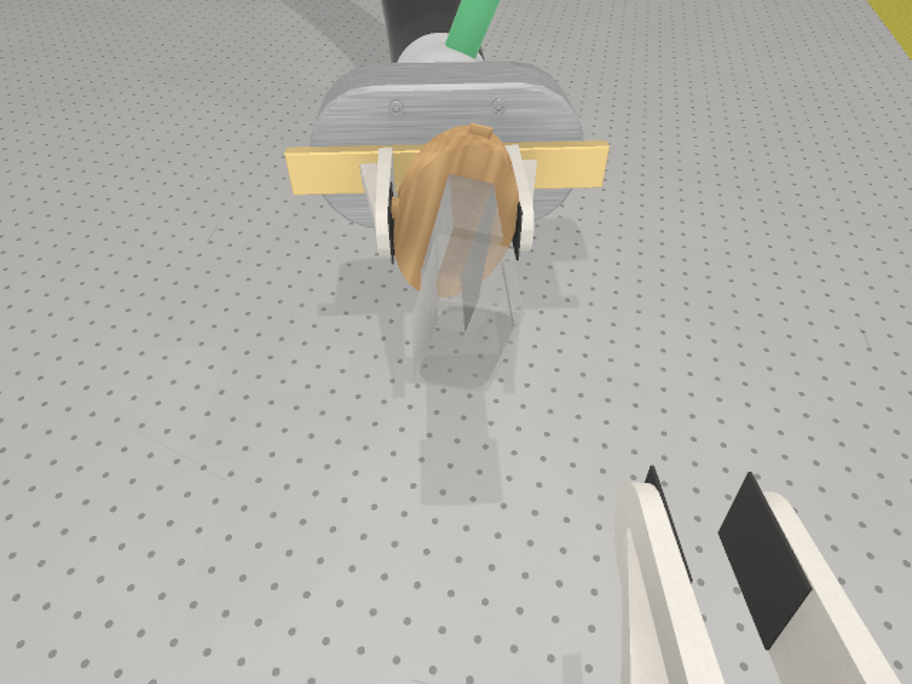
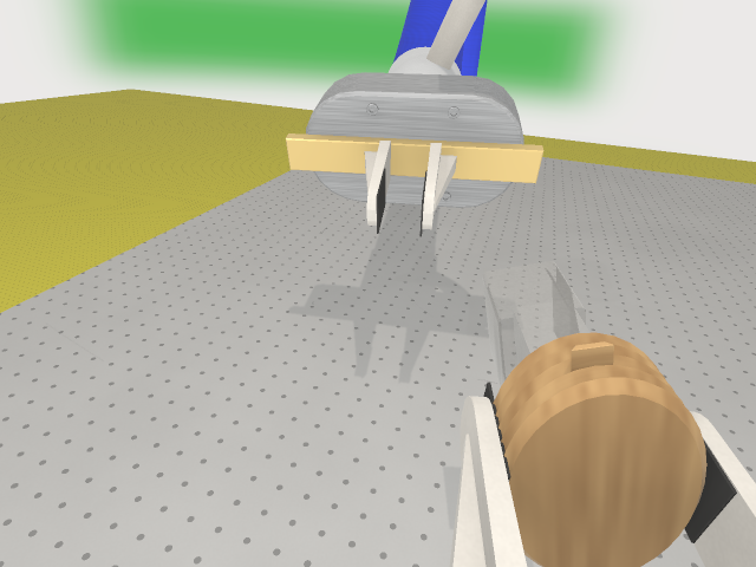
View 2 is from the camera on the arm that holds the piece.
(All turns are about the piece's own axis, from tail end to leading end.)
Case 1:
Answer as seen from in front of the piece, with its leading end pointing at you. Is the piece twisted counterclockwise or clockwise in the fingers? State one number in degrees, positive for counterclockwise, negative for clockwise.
-15.0

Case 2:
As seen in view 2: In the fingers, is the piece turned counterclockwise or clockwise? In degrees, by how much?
15.0° counterclockwise

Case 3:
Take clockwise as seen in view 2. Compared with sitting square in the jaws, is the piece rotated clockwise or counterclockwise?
counterclockwise
